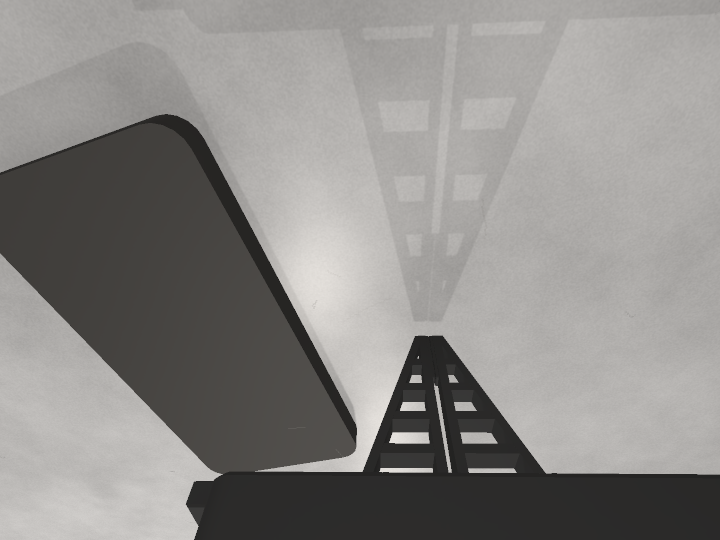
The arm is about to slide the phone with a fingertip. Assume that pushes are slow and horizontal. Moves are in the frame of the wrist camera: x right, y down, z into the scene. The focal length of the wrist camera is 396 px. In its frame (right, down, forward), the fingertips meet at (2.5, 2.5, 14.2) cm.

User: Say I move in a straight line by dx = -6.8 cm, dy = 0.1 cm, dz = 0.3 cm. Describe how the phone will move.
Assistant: It slides along with almost no turn.
